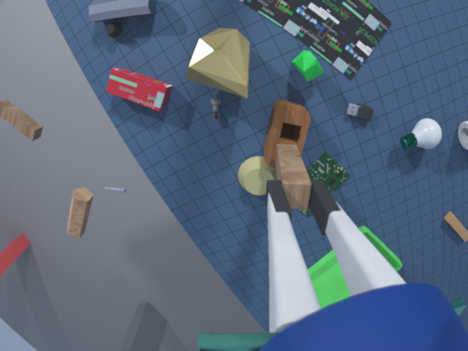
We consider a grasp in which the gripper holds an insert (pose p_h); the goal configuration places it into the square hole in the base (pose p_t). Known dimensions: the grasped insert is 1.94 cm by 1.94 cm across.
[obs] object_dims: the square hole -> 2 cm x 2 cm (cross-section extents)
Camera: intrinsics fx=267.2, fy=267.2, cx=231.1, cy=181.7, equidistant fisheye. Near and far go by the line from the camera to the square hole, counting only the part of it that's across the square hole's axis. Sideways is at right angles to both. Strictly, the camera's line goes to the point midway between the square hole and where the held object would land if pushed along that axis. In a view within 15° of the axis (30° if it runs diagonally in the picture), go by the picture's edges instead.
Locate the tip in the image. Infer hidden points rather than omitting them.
[285, 153]
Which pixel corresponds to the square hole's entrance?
[290, 133]
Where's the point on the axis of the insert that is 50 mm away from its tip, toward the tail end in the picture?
[290, 172]
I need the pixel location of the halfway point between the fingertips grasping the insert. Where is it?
[293, 191]
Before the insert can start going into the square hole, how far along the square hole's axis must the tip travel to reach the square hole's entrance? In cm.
Hard to tell from this far: probably 0 to 2.6 cm. A closer look would help.
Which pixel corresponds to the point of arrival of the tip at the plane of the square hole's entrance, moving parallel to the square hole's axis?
[284, 149]
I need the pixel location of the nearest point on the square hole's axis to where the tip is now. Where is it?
[292, 137]
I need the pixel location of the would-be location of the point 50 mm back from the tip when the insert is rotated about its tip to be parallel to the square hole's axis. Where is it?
[292, 174]
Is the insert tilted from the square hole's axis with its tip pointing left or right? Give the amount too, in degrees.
Right, 1°
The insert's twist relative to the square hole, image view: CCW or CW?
CCW
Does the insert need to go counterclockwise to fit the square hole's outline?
No
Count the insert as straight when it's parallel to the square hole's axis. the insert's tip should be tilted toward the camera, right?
yes
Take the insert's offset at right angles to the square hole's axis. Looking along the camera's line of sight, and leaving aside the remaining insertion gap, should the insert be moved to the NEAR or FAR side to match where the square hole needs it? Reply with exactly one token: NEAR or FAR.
NEAR
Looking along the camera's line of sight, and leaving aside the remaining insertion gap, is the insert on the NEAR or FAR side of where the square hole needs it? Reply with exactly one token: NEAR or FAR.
FAR
